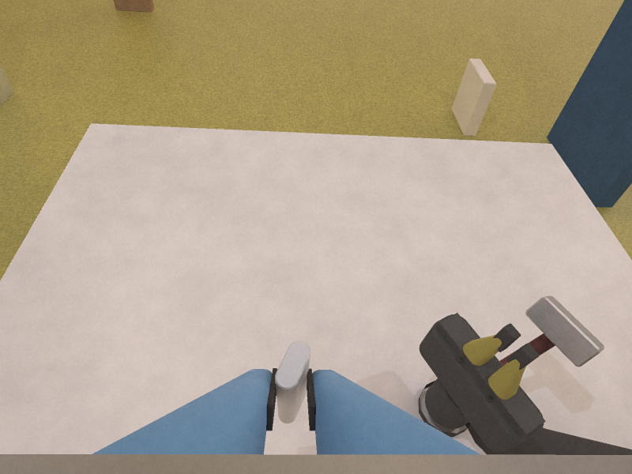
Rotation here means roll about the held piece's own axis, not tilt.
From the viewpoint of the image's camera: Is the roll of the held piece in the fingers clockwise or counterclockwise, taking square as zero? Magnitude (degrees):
clockwise, 24°

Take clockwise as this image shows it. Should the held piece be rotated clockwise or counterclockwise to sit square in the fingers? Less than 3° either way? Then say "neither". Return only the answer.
counterclockwise

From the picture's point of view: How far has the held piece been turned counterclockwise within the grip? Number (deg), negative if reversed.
-24
